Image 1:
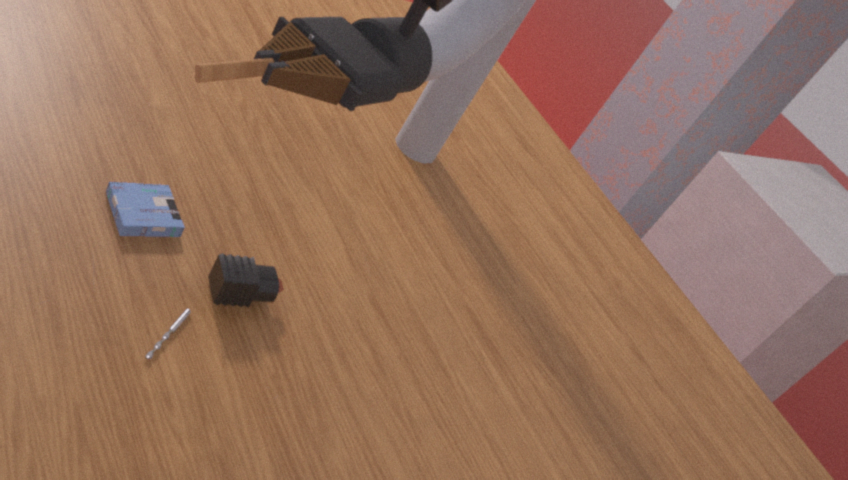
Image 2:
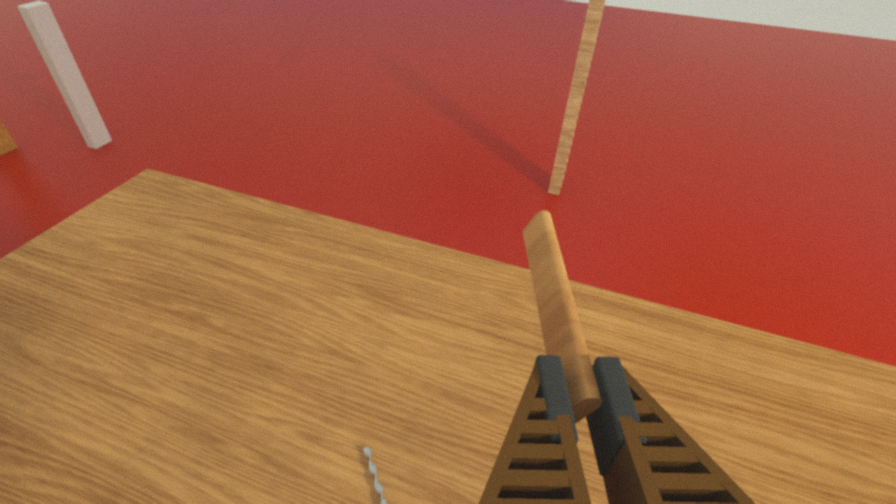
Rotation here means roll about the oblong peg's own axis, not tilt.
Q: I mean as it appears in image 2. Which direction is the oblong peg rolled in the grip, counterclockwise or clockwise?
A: Clockwise
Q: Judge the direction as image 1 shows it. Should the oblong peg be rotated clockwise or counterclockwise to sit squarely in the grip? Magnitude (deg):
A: 24 degrees clockwise
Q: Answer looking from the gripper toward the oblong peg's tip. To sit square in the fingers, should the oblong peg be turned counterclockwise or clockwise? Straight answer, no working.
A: Counterclockwise
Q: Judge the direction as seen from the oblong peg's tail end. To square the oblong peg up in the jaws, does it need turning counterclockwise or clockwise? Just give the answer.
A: Counterclockwise
